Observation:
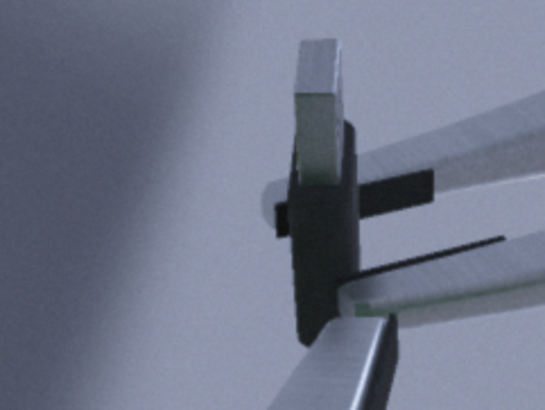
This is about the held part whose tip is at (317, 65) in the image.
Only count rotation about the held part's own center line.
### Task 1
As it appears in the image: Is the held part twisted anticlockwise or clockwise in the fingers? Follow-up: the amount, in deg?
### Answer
27 degrees clockwise
